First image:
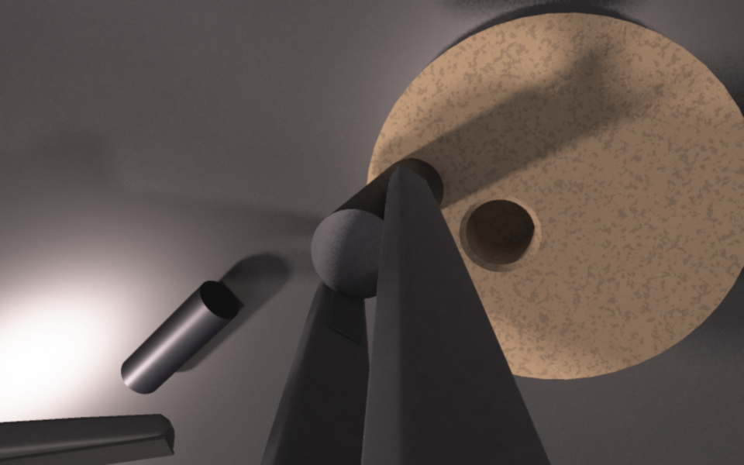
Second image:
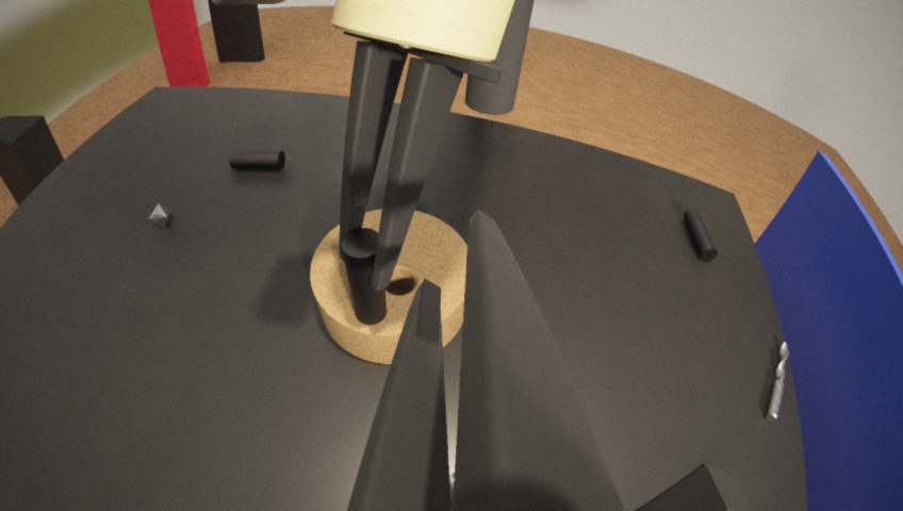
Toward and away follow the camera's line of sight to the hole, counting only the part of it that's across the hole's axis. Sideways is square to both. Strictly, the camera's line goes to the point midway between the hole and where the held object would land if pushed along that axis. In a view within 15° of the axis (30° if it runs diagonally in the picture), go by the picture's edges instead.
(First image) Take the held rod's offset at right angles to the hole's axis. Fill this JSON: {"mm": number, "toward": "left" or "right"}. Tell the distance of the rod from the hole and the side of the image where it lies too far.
{"mm": 33, "toward": "left"}

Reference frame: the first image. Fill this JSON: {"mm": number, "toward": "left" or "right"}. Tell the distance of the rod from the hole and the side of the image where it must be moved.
{"mm": 33, "toward": "right"}

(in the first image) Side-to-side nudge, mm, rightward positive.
33 mm

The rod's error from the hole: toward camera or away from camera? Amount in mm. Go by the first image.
Toward camera, 1 mm.

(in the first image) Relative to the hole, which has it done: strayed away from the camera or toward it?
toward

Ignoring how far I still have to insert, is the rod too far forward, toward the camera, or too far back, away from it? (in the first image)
It's too far forward.
